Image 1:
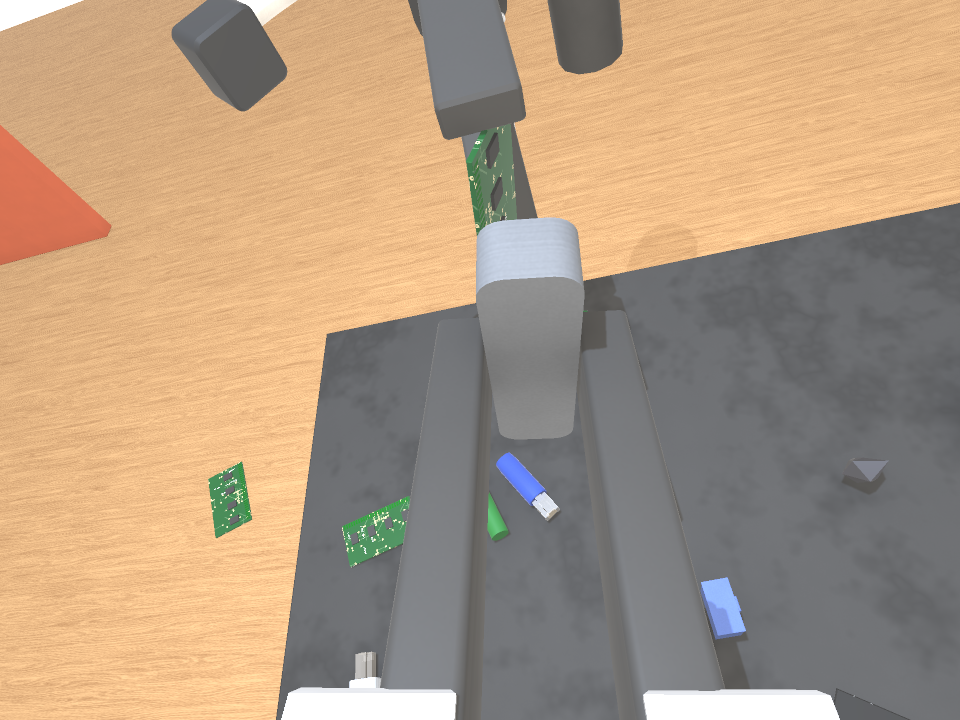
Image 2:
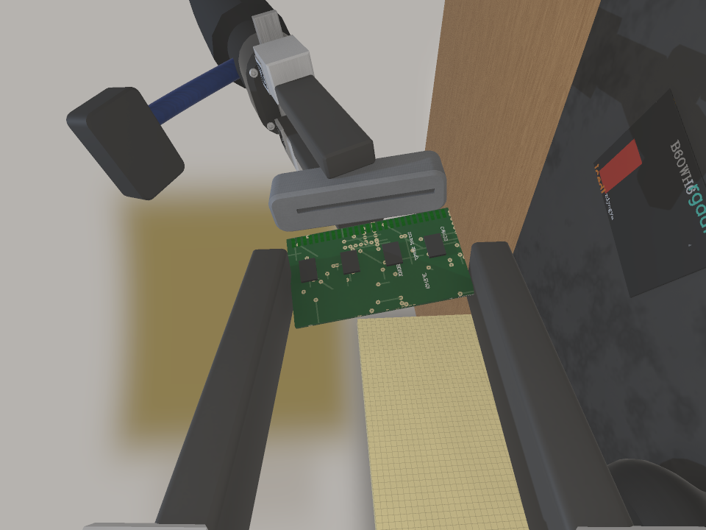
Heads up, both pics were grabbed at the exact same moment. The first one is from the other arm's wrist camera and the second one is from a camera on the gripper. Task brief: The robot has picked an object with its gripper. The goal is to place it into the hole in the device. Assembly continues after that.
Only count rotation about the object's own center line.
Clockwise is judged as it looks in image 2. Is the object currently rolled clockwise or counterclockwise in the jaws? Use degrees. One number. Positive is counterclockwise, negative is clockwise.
+3

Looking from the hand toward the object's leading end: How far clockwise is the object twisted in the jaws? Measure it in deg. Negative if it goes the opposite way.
-3
